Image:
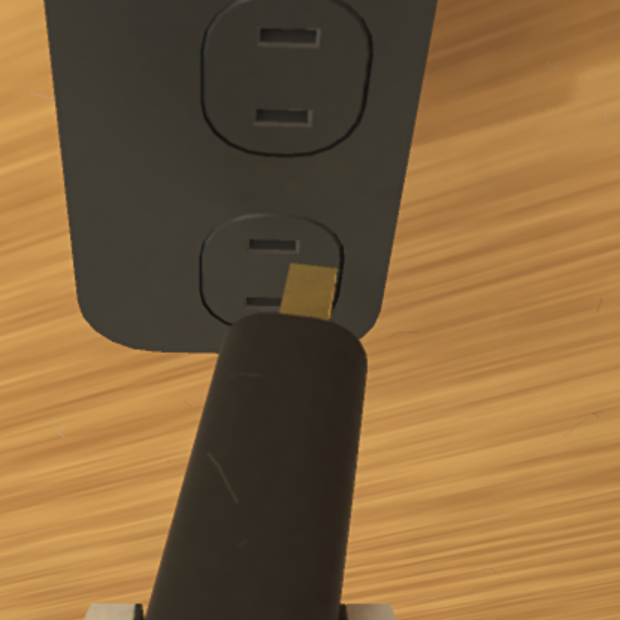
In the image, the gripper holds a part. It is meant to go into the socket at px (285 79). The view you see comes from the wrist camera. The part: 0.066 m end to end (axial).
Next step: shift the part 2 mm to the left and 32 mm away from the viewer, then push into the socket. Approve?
Not yet. That move goes the wrong way. Tilt the part's tail end 9° to the right and 10° away from the viewer, pivoting on its tip. Move the part 2 mm to the left and 32 mm toward the viewer. Then push it straight in.

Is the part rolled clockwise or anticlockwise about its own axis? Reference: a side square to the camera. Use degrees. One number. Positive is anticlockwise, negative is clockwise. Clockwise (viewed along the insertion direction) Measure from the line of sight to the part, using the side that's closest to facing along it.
5

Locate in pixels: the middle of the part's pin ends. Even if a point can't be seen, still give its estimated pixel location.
[311, 304]

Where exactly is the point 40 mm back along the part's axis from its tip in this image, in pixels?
[267, 532]

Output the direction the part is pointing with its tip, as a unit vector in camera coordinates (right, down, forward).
[0.17, -0.57, 0.80]

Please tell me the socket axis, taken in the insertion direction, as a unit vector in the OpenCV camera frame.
[0.01, -0.71, 0.70]

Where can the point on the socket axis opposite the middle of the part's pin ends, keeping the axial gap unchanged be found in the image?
[286, 131]

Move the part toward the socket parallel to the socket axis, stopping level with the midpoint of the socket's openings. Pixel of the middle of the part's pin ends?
[308, 252]

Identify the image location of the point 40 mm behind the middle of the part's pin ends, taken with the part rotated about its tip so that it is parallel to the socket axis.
[322, 571]
